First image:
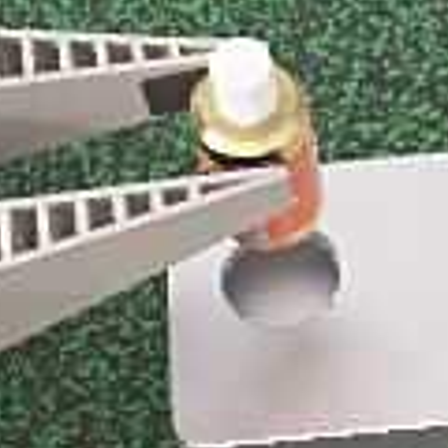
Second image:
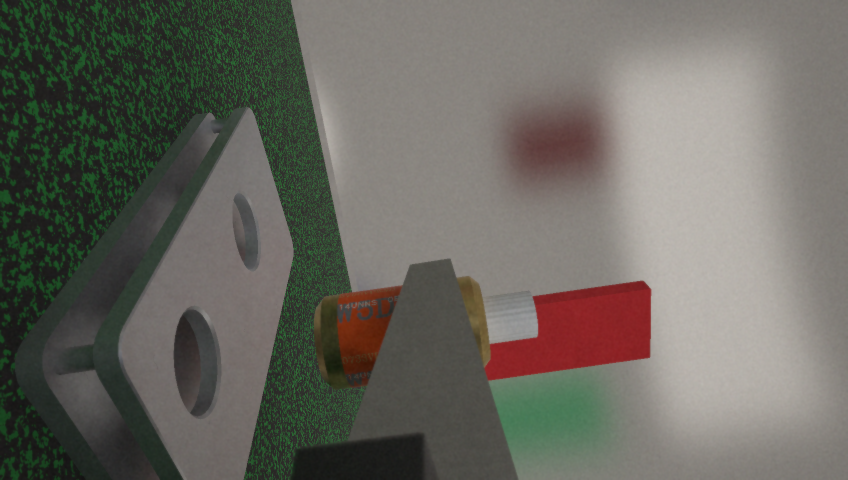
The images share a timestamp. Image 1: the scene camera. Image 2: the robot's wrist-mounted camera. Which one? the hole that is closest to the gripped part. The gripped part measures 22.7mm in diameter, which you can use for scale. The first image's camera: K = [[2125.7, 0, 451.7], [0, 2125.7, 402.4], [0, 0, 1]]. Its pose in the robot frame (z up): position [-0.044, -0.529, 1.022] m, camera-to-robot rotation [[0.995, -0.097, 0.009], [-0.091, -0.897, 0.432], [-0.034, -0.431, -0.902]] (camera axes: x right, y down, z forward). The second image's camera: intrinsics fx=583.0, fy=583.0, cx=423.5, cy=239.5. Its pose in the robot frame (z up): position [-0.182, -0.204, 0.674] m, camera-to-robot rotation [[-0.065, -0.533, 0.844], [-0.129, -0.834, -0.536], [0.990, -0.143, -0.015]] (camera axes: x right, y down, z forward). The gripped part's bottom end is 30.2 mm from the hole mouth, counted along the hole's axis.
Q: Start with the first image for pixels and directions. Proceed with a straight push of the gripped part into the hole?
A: Yes. It's lined up and straight, so slide it straight in.
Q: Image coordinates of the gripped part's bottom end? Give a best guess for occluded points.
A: [270, 206]
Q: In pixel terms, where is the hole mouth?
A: [280, 274]
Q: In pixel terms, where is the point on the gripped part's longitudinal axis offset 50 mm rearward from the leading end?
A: [240, 68]
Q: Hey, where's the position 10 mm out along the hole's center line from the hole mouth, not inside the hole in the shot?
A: [275, 251]
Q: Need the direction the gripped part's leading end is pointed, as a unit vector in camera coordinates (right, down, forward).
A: [0.03, 0.43, 0.90]
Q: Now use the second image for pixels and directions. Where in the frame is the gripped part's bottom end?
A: [323, 343]
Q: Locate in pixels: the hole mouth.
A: [199, 361]
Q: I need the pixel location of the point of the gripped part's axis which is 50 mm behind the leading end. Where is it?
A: [526, 314]
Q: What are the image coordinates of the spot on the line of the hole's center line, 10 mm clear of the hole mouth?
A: [240, 355]
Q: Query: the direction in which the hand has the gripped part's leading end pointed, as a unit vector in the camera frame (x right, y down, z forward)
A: [-0.99, 0.14, 0.01]
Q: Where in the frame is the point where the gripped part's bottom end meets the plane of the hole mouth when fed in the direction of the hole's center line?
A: [201, 360]
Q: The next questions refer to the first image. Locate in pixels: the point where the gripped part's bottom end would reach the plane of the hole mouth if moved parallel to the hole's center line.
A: [285, 277]
